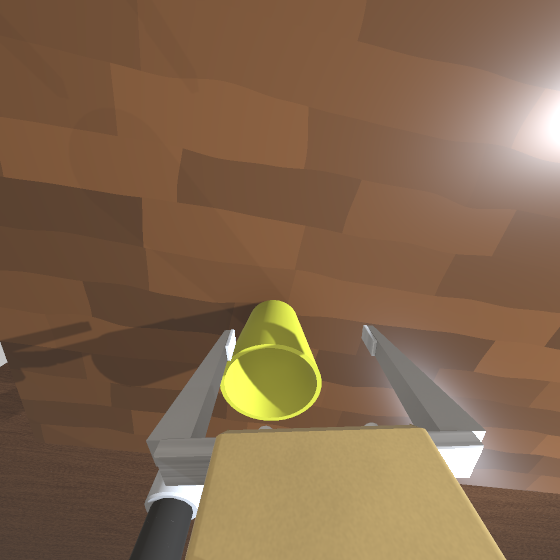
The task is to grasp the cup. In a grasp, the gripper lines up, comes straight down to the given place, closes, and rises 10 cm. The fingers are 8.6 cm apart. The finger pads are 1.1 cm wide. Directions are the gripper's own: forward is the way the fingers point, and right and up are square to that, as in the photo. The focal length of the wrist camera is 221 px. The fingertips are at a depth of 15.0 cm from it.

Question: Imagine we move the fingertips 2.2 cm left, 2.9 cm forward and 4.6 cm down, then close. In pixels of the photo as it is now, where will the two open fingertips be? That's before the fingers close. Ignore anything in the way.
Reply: [222, 359] and [319, 356]

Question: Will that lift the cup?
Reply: Yes

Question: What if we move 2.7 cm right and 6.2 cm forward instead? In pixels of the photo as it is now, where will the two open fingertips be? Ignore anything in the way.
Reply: [275, 294] and [367, 291]

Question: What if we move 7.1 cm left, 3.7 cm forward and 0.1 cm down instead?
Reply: [158, 313] and [261, 309]

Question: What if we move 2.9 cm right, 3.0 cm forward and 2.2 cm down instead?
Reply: [278, 334] and [381, 331]

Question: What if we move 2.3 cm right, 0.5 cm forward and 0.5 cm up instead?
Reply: [269, 323] and [394, 319]
